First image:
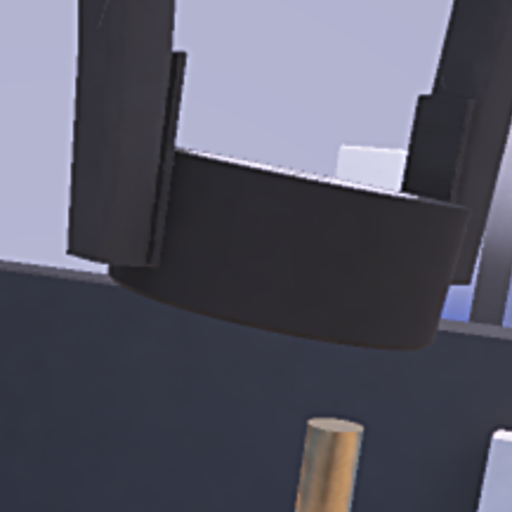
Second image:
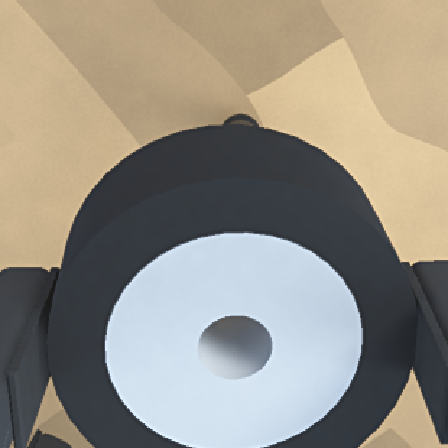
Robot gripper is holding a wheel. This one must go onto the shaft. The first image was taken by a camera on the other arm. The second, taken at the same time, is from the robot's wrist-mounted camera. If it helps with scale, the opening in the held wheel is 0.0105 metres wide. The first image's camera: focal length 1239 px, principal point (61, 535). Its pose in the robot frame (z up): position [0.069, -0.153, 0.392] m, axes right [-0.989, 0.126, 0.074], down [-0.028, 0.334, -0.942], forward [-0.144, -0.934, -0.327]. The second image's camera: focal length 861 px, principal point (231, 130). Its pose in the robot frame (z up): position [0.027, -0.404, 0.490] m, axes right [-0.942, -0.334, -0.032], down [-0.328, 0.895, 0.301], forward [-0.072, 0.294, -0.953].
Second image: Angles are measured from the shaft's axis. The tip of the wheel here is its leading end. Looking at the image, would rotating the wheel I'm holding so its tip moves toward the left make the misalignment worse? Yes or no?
Yes
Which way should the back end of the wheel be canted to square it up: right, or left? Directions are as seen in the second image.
It should be canted left.
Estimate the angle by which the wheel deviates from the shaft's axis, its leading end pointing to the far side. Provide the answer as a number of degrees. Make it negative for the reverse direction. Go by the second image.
-3
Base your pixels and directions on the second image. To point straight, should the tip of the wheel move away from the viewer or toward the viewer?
away
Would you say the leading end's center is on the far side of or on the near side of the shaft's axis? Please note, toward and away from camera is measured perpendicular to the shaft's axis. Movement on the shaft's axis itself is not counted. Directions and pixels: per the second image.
Near side
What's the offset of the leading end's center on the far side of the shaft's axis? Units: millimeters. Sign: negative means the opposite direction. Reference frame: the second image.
-21
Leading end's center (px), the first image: (267, 307)
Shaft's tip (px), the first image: (335, 425)
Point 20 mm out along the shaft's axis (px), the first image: (356, 287)
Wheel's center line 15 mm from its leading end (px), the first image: (290, 211)
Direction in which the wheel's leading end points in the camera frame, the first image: [-0.19, 0.93, 0.33]
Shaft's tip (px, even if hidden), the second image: (226, 340)
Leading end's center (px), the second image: (225, 272)
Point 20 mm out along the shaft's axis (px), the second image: (221, 406)
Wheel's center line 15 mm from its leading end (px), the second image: (232, 324)
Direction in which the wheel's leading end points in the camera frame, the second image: [-0.07, -0.35, 0.93]
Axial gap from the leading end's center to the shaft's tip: 14 mm
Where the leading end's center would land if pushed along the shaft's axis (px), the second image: (228, 237)
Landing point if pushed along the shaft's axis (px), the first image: (256, 392)
